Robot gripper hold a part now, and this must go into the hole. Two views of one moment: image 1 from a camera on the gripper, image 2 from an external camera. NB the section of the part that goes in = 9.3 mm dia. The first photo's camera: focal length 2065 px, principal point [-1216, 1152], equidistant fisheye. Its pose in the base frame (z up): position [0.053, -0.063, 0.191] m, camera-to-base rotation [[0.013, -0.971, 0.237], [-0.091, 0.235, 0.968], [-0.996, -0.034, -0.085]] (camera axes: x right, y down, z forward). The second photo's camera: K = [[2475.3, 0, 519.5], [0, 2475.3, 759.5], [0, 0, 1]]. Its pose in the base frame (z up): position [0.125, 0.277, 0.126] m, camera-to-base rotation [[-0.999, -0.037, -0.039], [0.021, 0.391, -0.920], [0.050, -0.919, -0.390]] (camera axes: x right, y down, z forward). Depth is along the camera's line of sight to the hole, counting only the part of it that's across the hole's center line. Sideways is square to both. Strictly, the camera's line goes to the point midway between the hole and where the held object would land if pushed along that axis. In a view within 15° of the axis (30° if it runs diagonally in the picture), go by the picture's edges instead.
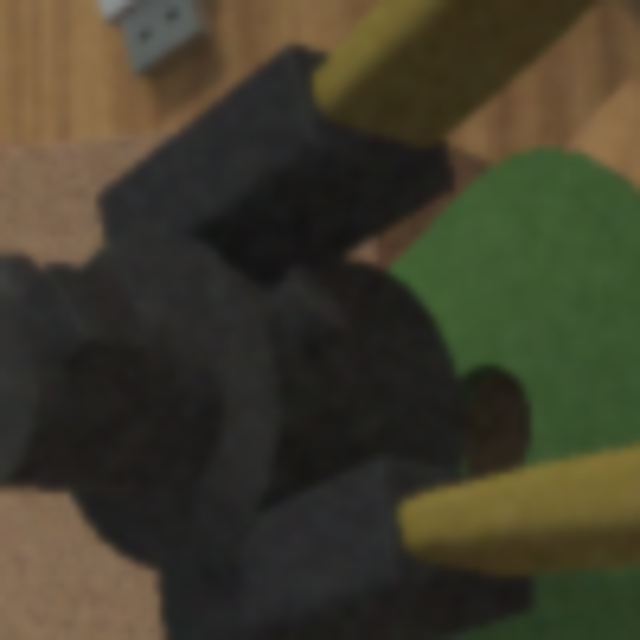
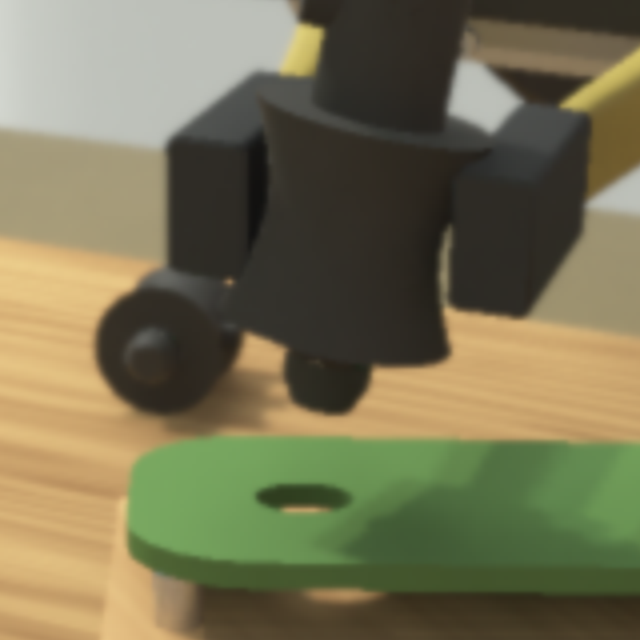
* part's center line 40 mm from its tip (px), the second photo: [396, 15]

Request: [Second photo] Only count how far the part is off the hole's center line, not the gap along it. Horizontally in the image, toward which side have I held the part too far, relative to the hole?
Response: The right.
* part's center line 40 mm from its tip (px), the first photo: [61, 392]
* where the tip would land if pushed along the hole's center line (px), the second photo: [318, 501]
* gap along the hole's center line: 10.4 mm
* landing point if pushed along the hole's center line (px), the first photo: [482, 450]
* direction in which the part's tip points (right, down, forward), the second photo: [-0.22, 0.89, 0.40]

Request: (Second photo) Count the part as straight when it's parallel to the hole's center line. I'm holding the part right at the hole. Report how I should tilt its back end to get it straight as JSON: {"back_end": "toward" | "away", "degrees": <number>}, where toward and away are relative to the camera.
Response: {"back_end": "away", "degrees": 2}

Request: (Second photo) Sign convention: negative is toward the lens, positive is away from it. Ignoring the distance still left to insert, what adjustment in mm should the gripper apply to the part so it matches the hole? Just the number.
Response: 1.2
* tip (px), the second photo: [320, 405]
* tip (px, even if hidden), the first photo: [405, 422]
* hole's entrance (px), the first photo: [485, 427]
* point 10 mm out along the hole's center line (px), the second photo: [306, 405]

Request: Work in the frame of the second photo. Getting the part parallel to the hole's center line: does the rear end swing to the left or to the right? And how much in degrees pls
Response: left, 10°

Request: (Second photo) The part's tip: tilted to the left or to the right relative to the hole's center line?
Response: left
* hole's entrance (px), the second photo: [304, 497]
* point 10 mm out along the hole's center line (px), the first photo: [411, 399]

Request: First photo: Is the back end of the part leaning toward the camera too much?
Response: Yes

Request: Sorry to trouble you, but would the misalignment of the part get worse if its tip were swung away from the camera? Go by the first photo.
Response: Yes
